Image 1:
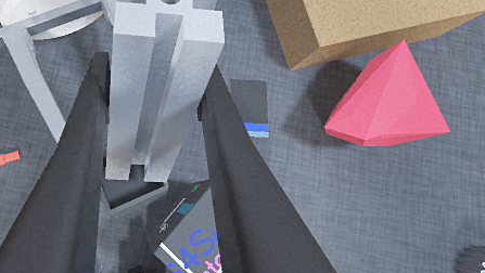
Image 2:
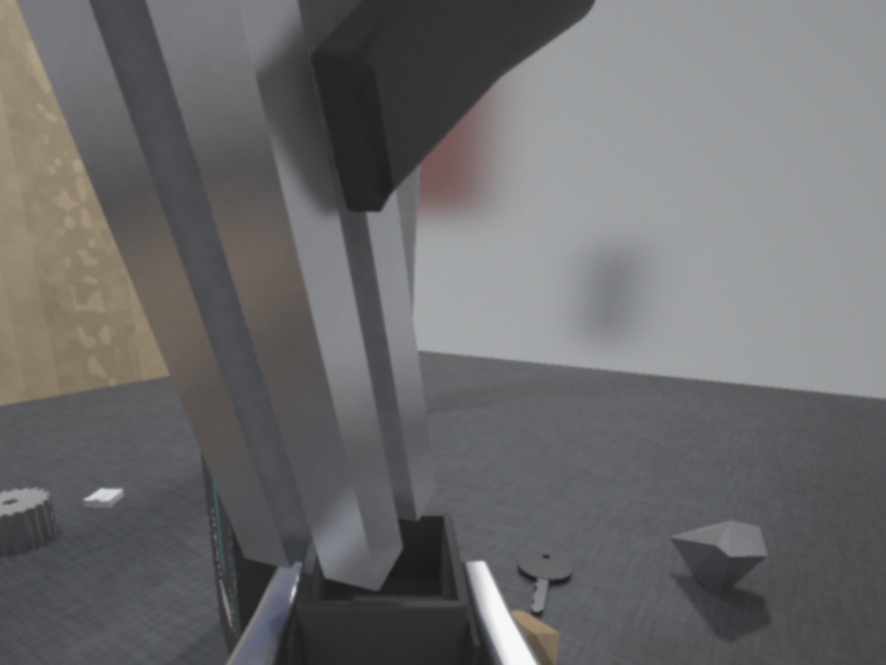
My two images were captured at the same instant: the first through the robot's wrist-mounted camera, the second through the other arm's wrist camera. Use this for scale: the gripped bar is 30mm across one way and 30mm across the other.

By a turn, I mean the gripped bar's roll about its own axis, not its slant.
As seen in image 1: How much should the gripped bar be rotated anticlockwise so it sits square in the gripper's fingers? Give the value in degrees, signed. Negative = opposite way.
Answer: +3
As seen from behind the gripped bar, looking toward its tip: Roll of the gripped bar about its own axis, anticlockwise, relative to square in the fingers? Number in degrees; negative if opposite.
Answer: -3
